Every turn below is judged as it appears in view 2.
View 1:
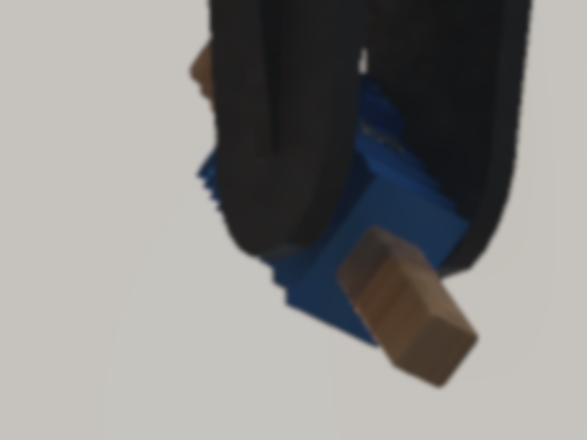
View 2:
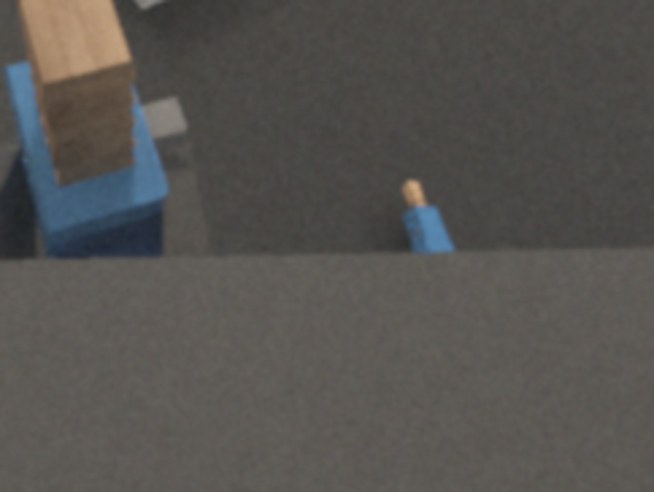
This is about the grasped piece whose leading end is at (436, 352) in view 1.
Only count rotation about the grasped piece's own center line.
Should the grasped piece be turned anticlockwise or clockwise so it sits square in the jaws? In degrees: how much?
clockwise, 17°
